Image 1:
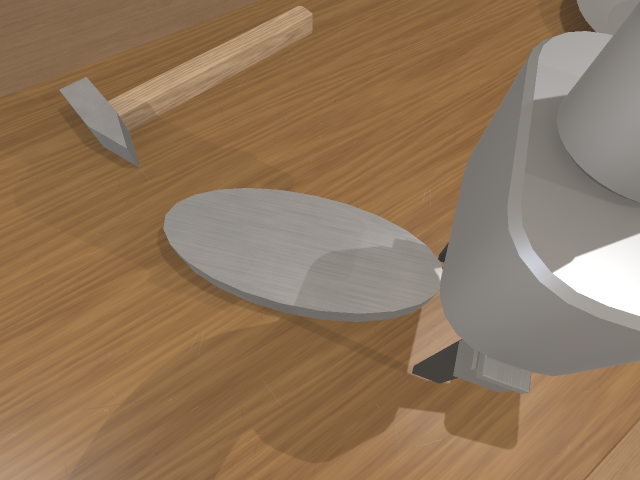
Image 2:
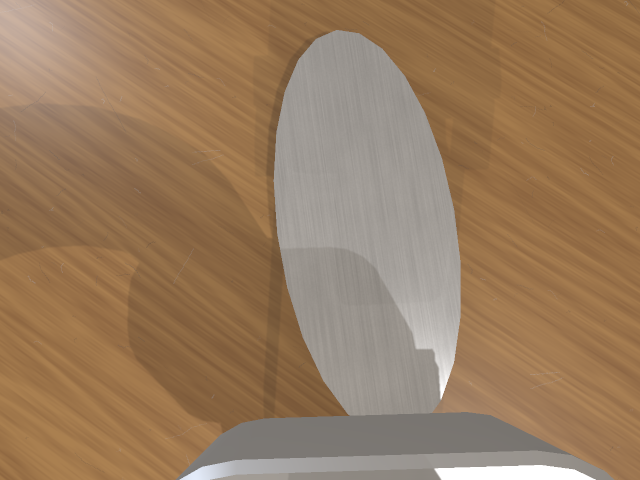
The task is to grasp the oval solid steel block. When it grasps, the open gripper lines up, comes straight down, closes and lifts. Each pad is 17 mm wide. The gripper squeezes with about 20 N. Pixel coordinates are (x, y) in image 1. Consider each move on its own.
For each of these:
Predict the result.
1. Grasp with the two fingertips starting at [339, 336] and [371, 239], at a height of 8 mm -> A finger hits the oval solid steel block on the way in.
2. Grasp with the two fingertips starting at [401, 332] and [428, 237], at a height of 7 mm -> It slips out of the fingers as they lift.
